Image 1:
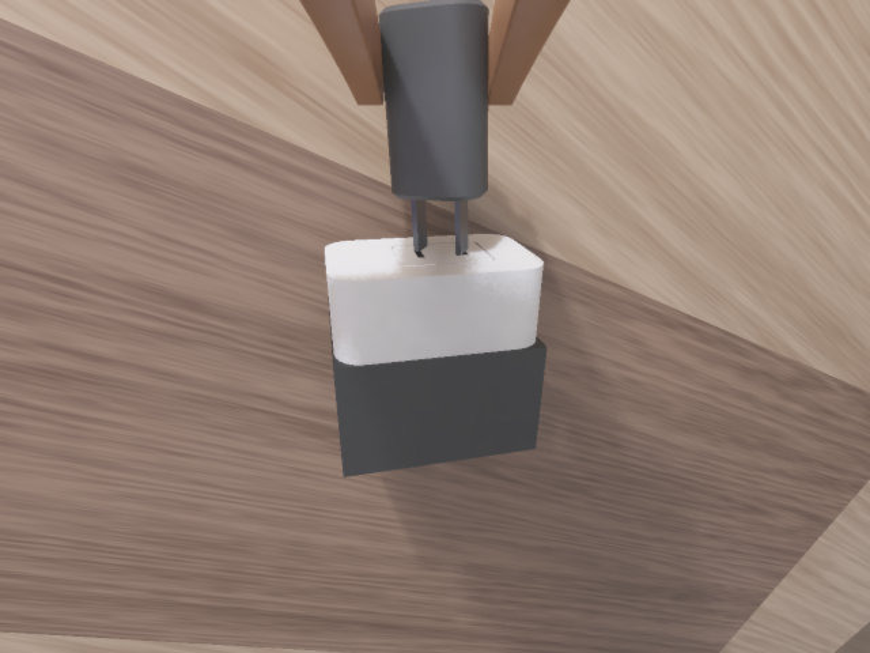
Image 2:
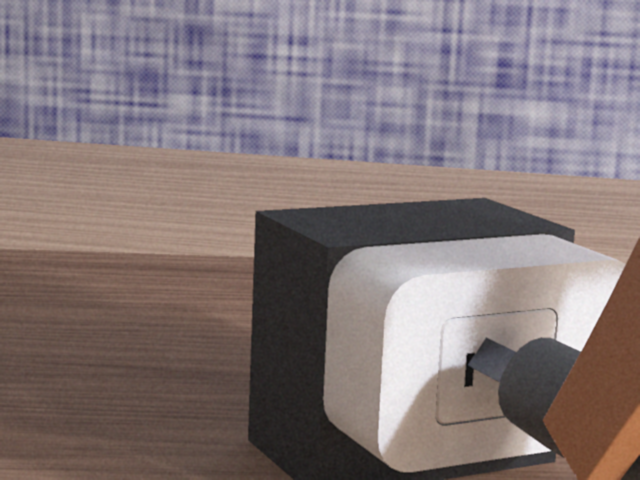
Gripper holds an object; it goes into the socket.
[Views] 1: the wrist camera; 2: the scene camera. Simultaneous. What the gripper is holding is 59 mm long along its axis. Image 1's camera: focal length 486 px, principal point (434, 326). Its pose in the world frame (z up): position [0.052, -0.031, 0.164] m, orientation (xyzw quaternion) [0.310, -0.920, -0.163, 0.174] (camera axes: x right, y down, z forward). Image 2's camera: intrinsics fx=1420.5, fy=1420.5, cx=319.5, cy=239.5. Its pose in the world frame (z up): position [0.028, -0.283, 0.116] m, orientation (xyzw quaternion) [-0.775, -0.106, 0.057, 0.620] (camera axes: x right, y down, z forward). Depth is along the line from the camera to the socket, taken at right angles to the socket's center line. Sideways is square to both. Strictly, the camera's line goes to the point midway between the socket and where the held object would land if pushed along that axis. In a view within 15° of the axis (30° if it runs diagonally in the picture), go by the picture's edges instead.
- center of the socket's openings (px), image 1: (441, 253)
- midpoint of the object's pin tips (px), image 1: (441, 251)
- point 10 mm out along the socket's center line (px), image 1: (441, 217)
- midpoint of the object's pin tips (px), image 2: (499, 367)
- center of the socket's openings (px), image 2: (497, 366)
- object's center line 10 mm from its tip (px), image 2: (530, 384)
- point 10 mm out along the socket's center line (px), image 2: (527, 382)
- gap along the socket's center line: 0.5 mm
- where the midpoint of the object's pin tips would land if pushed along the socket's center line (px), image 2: (497, 367)
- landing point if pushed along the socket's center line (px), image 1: (441, 252)
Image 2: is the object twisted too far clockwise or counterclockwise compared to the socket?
clockwise
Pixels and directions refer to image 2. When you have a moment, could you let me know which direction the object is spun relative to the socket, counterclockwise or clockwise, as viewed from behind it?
Clockwise
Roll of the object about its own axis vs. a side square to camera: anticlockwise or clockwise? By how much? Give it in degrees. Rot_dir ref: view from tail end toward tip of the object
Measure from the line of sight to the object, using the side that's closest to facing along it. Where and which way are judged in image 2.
clockwise, 8°
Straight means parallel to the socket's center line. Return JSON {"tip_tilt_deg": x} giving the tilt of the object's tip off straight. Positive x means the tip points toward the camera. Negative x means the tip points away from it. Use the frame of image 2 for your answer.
{"tip_tilt_deg": 2}
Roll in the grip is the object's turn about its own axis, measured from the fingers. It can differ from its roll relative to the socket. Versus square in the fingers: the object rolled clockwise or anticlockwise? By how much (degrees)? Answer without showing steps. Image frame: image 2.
clockwise, 23°
